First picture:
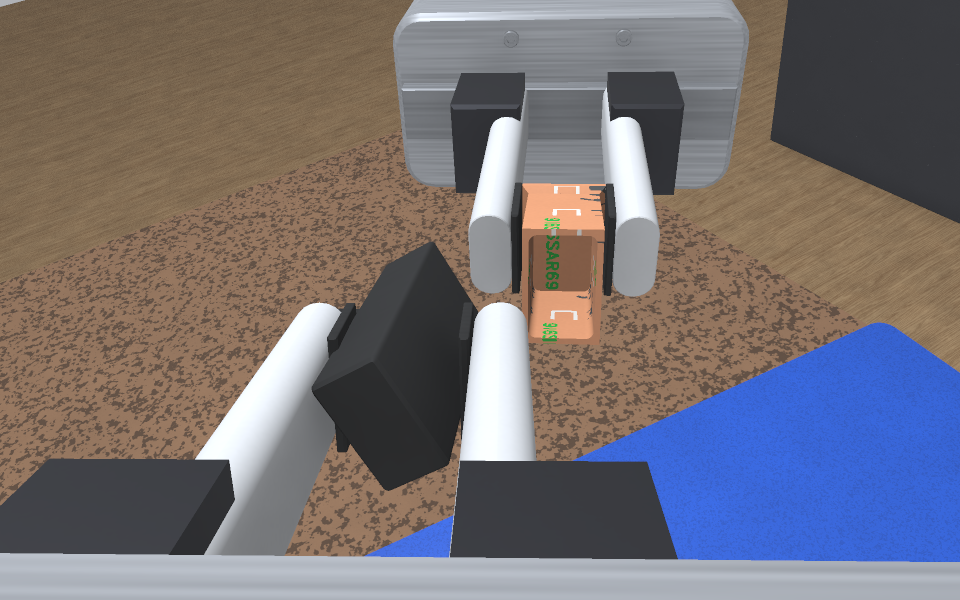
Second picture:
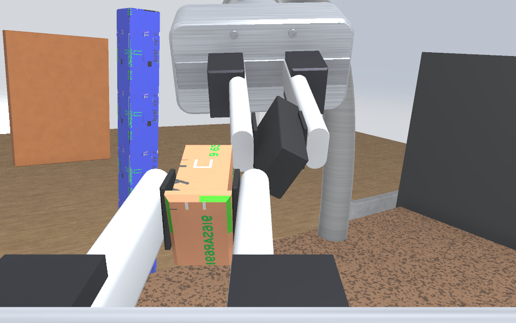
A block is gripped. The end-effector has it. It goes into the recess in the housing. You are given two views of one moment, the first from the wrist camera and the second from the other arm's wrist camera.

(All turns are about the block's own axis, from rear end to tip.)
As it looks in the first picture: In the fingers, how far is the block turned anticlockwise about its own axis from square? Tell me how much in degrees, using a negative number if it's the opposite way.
30
